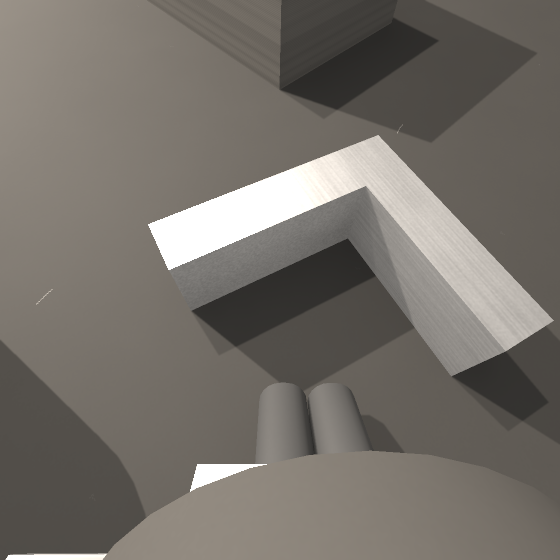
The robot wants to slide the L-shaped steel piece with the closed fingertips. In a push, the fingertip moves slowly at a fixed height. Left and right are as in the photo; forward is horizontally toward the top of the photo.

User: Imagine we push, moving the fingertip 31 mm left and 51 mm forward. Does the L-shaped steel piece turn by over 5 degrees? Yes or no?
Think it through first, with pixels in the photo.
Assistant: The push goes from [306, 398] to [215, 247].
In the photo, it goes mostly up.
The center of mass is at [343, 242]. Projected to the push's height, it's at [338, 257].
The push's line passes left of the center of mass.
Pushing up, left of the center of mass, turns it clockwise.
Answer: Yes
